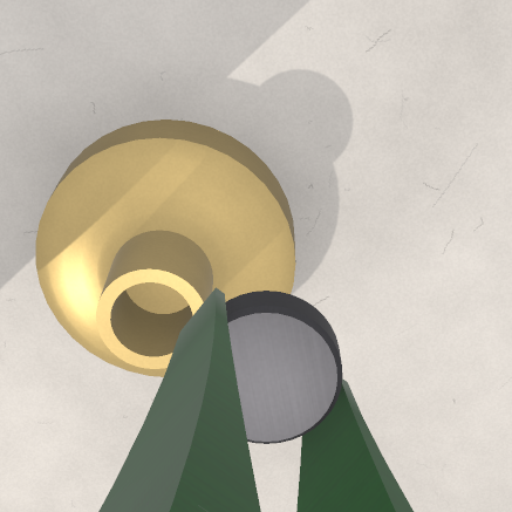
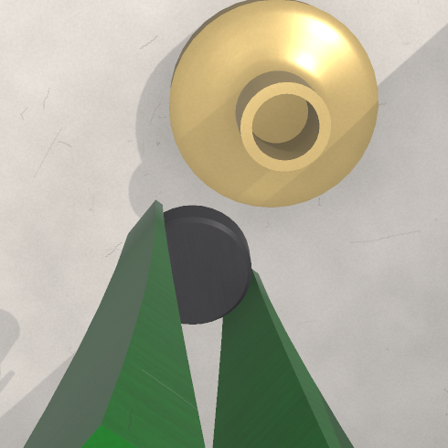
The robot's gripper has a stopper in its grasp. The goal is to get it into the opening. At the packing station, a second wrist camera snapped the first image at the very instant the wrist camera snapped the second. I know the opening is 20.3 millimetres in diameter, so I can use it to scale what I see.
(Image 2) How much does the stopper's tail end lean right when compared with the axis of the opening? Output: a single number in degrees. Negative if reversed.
-1

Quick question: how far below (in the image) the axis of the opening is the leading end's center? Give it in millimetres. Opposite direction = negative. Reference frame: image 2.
+19.3

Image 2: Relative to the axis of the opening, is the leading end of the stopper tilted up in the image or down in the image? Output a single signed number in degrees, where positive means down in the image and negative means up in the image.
-4

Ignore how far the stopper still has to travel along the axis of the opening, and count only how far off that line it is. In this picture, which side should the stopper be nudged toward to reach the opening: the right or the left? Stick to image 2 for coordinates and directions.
It should be nudged toward the right.

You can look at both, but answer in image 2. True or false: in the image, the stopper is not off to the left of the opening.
False
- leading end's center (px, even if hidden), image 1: (266, 325)
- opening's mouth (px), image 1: (151, 320)
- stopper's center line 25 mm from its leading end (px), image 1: (266, 378)
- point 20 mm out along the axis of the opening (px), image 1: (142, 358)
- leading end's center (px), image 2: (192, 232)
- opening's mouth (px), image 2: (285, 127)
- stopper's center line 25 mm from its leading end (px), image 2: (192, 273)
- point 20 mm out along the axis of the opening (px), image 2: (294, 141)
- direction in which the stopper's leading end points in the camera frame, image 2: [0.00, -0.35, 0.94]
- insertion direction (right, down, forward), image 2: [-0.01, -0.28, 0.96]
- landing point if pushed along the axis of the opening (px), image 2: (191, 189)
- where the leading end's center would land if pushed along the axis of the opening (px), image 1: (268, 247)

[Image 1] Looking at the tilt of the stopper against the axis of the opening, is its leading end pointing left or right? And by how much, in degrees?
0°
